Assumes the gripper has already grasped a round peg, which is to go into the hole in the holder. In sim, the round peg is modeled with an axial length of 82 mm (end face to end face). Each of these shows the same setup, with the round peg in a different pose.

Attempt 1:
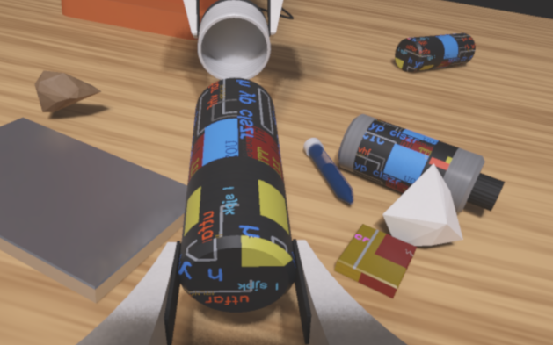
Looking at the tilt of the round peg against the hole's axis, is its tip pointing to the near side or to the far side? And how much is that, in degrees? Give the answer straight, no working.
0°
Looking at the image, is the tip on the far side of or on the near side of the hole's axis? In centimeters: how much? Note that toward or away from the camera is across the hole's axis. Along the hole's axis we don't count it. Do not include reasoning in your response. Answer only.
Far side, 0.01 cm
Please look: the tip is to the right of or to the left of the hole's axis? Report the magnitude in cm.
0.00 cm
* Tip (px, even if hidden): (235, 110)
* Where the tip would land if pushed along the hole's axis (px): (234, 50)

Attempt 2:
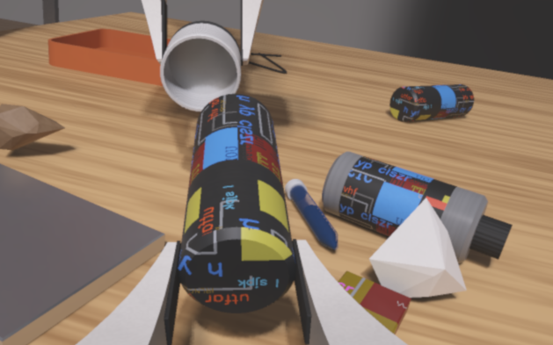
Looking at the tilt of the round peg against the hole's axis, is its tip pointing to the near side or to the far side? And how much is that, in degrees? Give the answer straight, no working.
Near side, 2°
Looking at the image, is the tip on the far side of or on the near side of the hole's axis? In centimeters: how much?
Far side, 1.07 cm
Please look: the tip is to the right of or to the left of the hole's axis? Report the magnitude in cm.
Right, 1.63 cm
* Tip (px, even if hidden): (235, 127)
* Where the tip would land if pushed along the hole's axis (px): (235, 102)

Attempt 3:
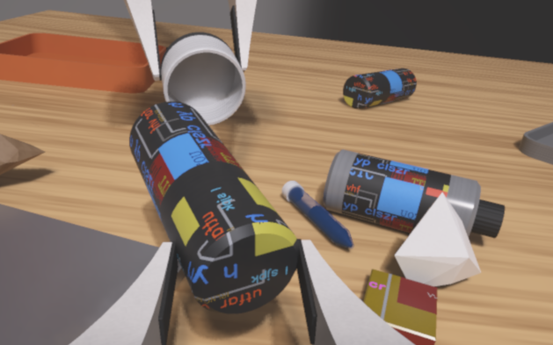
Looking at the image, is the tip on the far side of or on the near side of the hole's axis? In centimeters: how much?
Far side, 0.74 cm
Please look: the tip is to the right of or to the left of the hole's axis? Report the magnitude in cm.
Left, 1.90 cm
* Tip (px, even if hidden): (167, 136)
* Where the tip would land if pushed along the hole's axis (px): (164, 114)

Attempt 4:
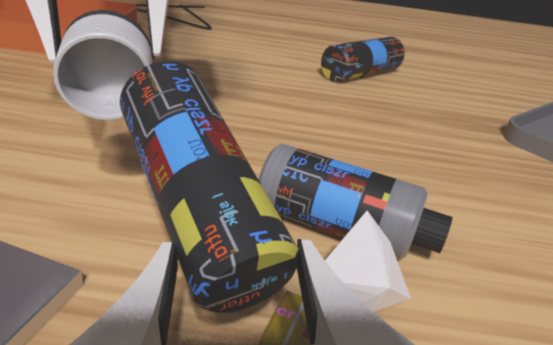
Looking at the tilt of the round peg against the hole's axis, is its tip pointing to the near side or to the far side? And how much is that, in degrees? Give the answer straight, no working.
Near side, 7°
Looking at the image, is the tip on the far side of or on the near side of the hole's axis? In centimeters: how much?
Far side, 0.09 cm
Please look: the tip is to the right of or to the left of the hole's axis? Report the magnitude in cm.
Right, 2.00 cm
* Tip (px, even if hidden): (160, 94)
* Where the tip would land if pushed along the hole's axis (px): (160, 86)

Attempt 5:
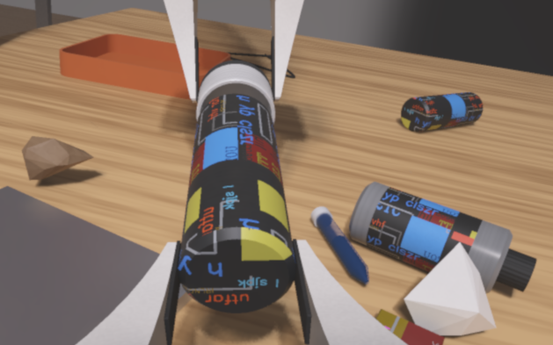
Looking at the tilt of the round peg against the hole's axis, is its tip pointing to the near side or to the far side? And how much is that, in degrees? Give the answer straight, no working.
0°
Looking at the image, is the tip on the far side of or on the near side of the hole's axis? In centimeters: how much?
Near side, 0.50 cm
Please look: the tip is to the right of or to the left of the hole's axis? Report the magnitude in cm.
Left, 0.04 cm
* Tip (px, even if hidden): (235, 127)
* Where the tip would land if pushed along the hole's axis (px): (234, 106)
